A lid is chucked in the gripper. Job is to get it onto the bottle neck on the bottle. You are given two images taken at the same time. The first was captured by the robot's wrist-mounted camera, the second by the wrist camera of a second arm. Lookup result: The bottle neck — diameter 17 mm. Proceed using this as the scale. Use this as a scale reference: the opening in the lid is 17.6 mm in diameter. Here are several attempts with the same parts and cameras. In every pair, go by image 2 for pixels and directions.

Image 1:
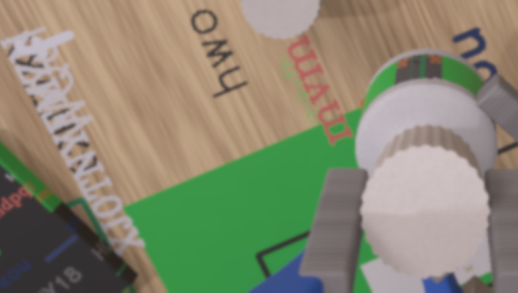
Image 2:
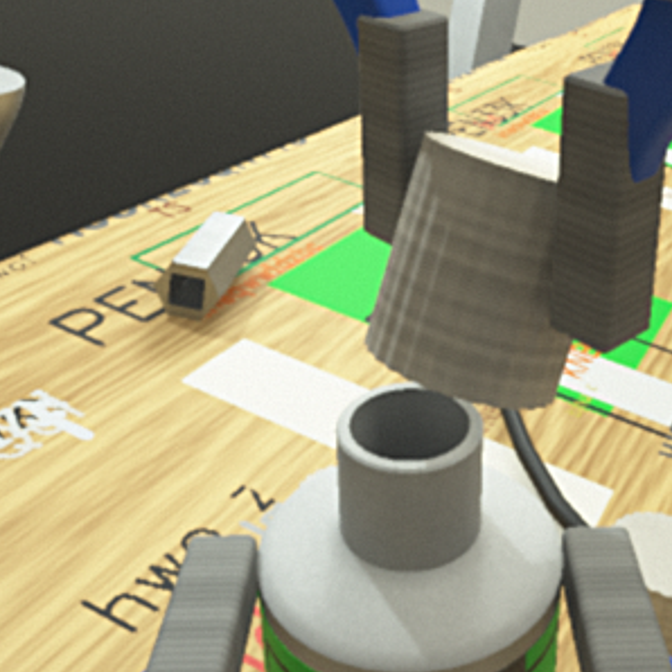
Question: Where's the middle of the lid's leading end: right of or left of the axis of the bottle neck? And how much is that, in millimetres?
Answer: Right, 5.8 mm
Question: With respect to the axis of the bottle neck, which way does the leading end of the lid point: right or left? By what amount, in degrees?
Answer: Left, 16°
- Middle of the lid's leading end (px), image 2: (459, 366)
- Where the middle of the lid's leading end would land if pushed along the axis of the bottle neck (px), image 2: (459, 399)
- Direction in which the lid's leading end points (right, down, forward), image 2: [-0.28, 0.95, 0.12]

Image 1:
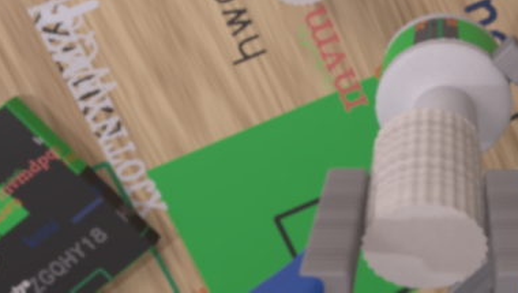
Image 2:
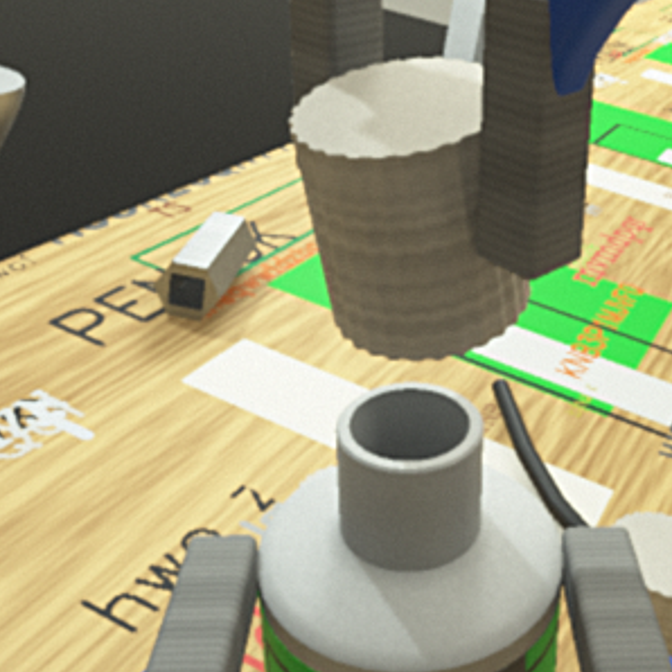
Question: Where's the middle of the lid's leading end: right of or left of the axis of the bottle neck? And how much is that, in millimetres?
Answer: Right, 2.6 mm
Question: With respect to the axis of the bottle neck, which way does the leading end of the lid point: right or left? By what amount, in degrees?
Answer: Right, 8°
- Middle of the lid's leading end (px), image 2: (431, 296)
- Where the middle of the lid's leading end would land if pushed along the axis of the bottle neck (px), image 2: (431, 385)
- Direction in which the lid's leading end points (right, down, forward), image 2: [0.13, 0.86, 0.50]
